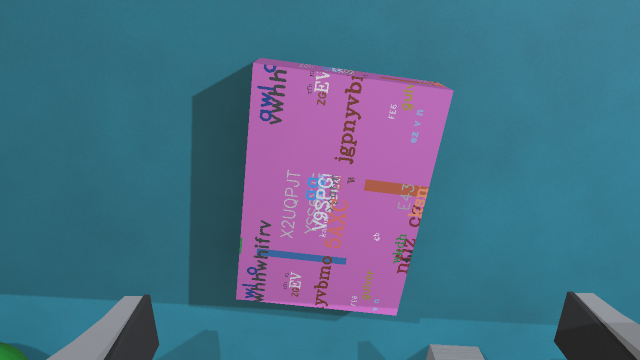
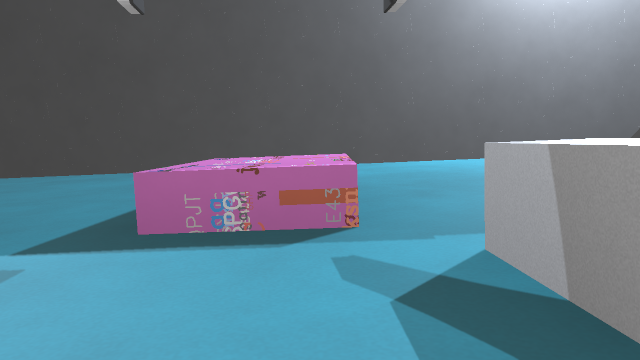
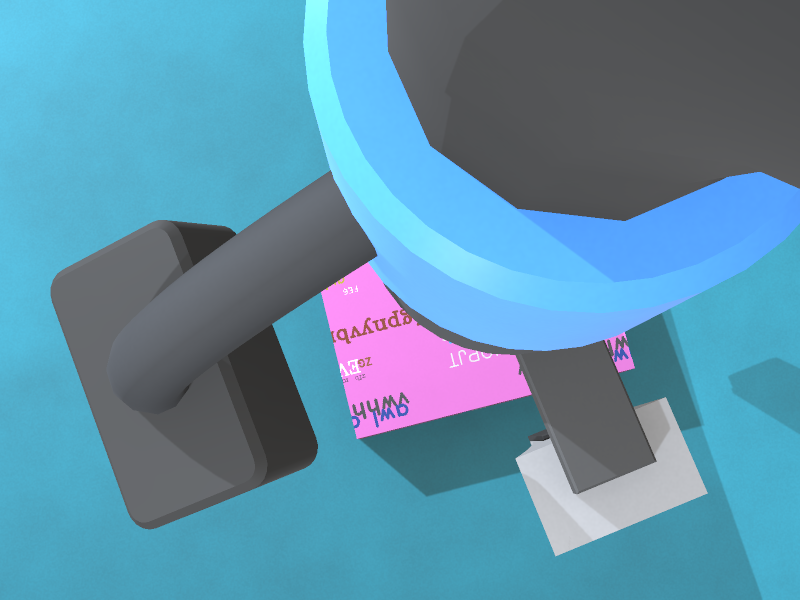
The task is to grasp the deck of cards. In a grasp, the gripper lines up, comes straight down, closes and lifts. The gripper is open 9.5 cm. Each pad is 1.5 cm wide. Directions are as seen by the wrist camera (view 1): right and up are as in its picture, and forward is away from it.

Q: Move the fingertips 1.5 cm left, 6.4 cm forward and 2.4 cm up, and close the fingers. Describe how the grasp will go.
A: It's held firmly, and lifts cleanly.

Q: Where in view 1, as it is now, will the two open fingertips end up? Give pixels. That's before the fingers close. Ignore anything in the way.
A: (183, 201) and (425, 200)

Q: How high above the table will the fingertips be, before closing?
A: 0.9 cm
